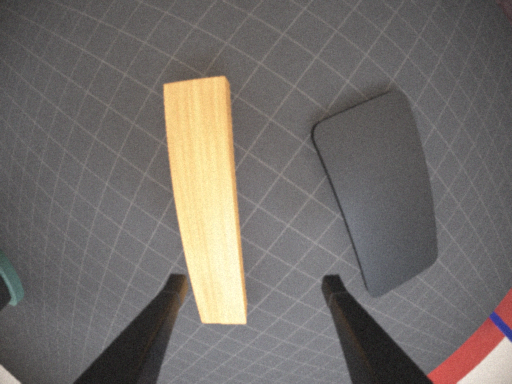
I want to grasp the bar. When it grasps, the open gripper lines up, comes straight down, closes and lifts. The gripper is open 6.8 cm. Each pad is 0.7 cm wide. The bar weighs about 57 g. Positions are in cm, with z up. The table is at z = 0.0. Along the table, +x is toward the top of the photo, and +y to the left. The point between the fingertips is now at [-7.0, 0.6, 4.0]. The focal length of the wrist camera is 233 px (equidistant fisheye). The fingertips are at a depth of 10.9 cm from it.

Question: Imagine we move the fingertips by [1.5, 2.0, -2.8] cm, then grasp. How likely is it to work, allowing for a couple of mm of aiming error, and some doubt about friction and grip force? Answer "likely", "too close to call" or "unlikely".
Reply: likely

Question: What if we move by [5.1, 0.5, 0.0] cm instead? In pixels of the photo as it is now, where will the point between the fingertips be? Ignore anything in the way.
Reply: [242, 184]

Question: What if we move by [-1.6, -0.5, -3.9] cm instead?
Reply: [262, 266]
